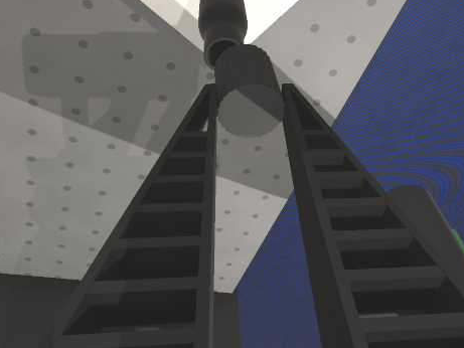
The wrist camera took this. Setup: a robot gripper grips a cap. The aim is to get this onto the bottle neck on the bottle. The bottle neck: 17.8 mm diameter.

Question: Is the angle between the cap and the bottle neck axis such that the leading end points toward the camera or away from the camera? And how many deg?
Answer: 0°
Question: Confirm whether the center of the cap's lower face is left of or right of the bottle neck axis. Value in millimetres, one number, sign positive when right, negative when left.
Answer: 7.0
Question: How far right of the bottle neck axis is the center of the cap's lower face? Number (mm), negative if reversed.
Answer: 7.0
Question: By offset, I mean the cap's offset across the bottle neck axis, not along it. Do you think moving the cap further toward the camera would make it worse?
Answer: Yes
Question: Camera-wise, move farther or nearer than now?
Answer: Farther
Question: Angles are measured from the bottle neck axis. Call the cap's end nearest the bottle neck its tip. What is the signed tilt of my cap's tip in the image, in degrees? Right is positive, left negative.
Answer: -2°
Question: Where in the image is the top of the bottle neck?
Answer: (224, 55)
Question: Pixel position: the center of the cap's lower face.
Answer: (243, 69)
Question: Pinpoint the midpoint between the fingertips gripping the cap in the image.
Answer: (249, 95)
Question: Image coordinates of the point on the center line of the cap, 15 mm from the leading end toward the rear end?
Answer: (247, 91)
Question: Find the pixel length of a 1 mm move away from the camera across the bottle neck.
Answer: 2.1
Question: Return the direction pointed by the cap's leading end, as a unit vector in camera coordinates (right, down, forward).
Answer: [-0.13, -0.60, 0.79]
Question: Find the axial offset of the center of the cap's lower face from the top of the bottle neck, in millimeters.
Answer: 17.2
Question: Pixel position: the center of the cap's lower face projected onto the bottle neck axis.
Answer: (225, 77)
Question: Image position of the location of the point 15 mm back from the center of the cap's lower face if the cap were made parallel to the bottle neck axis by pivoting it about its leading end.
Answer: (246, 91)
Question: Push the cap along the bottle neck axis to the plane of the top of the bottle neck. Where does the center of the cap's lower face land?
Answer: (240, 48)
